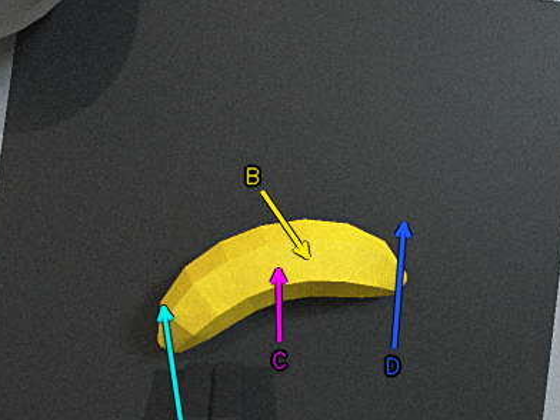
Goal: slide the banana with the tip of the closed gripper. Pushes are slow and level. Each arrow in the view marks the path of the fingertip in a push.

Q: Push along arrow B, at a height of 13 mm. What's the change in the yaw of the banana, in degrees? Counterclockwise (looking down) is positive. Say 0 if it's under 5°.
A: -30

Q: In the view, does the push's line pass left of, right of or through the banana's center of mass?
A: Right of it

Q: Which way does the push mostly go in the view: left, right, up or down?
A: down
